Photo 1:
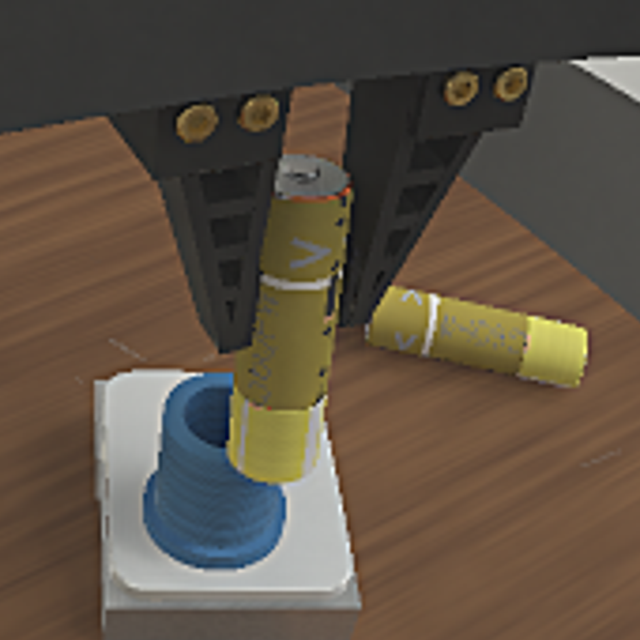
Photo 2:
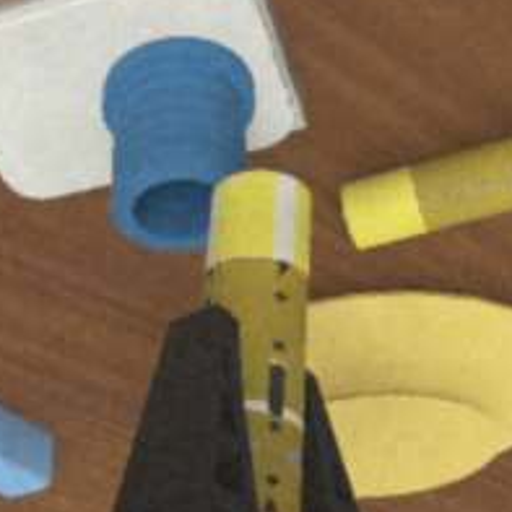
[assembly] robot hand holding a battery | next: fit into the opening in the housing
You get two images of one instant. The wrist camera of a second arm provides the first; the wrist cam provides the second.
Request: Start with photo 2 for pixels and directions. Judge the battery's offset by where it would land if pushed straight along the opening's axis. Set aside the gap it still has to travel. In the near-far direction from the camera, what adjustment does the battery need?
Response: Move it farther from the camera.
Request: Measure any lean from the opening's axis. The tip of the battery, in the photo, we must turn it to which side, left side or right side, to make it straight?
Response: left
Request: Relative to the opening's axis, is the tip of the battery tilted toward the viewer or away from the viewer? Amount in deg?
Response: 3 degrees toward
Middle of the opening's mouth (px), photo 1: (228, 416)
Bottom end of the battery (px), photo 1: (272, 456)
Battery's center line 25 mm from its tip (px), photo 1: (286, 325)
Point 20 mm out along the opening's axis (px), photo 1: (241, 327)
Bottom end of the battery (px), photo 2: (261, 197)
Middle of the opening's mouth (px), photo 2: (180, 210)
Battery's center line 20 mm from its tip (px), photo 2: (253, 316)
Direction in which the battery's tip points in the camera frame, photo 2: [0.15, -0.87, 0.47]
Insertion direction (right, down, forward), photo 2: [0.05, -0.84, 0.54]
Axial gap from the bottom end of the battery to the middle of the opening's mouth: 5 mm
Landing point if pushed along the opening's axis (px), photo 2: (259, 170)
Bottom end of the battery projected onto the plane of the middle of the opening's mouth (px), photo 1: (268, 477)
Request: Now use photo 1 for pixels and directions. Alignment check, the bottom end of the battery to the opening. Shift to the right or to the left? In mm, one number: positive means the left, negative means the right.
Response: 8
